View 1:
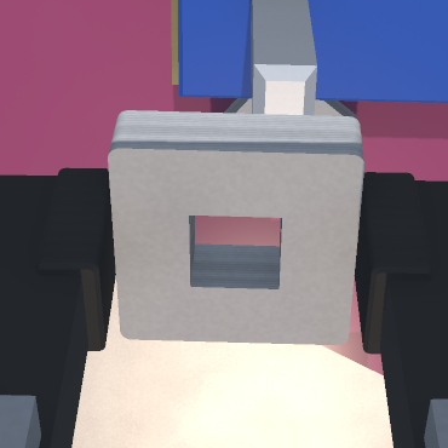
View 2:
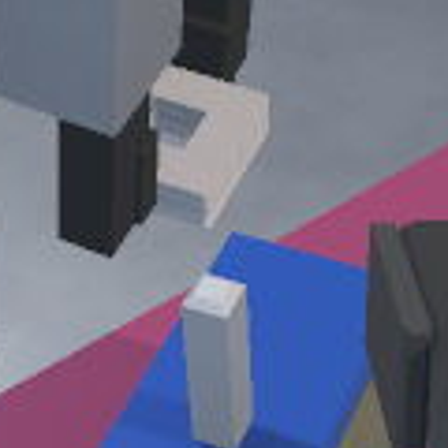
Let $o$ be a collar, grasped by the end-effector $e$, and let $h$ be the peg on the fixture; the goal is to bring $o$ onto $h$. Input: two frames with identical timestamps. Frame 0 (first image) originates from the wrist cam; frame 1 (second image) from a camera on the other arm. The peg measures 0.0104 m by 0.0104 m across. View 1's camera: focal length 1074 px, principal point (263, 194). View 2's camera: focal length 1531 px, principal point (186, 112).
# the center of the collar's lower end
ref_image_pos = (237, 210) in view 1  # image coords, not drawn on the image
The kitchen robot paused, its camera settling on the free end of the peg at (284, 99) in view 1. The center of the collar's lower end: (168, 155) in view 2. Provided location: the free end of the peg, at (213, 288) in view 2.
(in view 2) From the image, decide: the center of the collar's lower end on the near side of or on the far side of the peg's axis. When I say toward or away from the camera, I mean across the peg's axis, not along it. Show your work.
View 2: leading end at (168, 155), peg at (213, 288)
View 1: leading end at (237, 210), peg at (284, 99)
Let g be the gap along the axis, d the offset away from view 2's camera, and s the offset to the right in view 2
s ≈ -6.7 mm
In view 2 it looks 25.4 mm out along the axis: 0.7 g + 0.72 d + 0.01 s = 25.4
In view 1 it looks -7.1 mm across the axis (right is positive): 0.93 d + 0.37 s = -7.1
Solving: g = 41.5 mm, d = -5.0 mm
Answer: Near side
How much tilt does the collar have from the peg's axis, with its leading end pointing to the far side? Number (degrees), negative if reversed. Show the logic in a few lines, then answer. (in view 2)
If it were straight, the collar would be seen about 49° from end-on
It's seen about 46° from end-on
Its back end leans 49 - 46 = 3° to the near side, so its leading end points to the far side
Answer: 3
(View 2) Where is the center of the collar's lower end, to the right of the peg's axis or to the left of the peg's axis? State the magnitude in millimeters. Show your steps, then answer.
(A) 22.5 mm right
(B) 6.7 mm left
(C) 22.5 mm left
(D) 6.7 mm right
Leading end at (168, 155), peg at (213, 288)
Gap along the axis ≈ 41.7 mm
Pushed straight on, it lands at (182, 308)
Its miss has a component of 32.3 px left
Scale that way ≈ 4.82 px/mm
Offset = 32.3 / 4.82 = 6.7 mm
Answer: B
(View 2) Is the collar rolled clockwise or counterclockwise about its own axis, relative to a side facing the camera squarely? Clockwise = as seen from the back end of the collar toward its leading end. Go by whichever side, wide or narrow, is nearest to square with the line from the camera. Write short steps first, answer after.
Across its leading end, its midline runs from (98, 133) to (240, 178)
Square to the camera, that would run from (90, 156) to (246, 155)
So it's rolled about 25° clockwise
Answer: Clockwise
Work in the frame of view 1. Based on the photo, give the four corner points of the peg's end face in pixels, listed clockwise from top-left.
(265, 80), (305, 81), (303, 117), (264, 116)
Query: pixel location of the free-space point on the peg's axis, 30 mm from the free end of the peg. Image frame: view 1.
(291, 190)
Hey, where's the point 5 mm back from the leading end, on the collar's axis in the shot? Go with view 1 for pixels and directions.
(236, 234)
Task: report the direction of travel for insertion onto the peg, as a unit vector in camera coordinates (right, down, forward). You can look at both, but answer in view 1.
[-0.01, -0.50, 0.86]
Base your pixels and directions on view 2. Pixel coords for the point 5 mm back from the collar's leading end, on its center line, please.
(168, 136)
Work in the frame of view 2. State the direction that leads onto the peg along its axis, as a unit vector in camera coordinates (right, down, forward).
[0.06, 0.77, 0.63]
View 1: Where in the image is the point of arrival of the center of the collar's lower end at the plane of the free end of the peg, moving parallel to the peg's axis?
(239, 77)
